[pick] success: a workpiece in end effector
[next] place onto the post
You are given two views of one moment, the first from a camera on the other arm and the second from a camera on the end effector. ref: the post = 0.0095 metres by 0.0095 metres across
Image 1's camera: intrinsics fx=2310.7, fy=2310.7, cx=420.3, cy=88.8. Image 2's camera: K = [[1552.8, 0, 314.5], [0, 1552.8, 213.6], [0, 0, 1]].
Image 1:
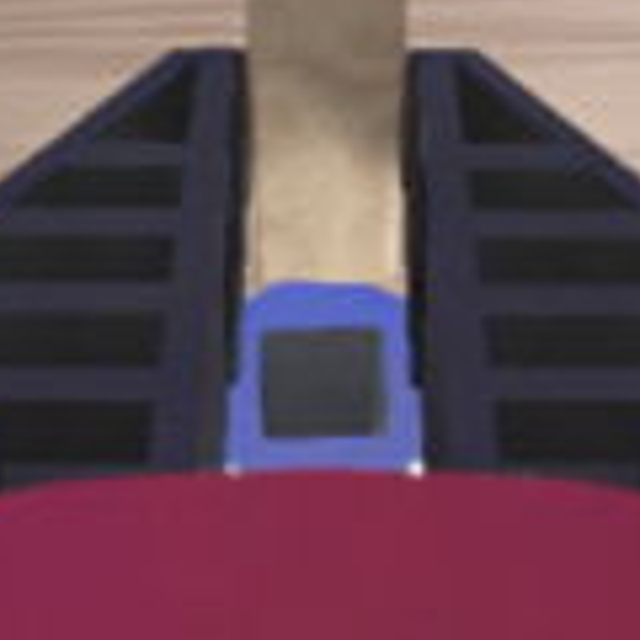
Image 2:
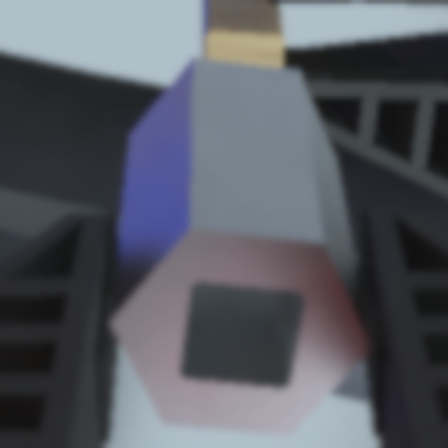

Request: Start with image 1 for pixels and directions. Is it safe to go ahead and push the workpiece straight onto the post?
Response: No. Roll the workpiece 3° counterclockwise, as seen from its tail end. Move the workpiece 2 mm closer to the camera. Then slide it straight on.
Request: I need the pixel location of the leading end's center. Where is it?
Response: (323, 381)
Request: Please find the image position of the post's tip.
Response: (325, 222)
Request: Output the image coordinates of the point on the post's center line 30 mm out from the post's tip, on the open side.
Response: (324, 438)
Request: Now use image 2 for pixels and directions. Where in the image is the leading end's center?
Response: (233, 146)
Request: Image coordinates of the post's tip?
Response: (243, 68)
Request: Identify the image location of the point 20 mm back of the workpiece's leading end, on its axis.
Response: (237, 229)
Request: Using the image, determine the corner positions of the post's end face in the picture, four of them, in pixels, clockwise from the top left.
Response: (207, 29), (285, 35), (278, 106), (202, 101)
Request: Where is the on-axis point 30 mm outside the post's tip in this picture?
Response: (249, 171)
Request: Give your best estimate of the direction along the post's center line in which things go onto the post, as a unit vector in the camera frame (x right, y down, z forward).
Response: [-0.06, -0.45, 0.89]
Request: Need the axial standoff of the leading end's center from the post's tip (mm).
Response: 24
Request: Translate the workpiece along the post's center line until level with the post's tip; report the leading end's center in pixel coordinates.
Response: (230, 67)
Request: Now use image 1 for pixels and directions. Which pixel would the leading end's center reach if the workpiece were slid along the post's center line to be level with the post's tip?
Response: (324, 203)
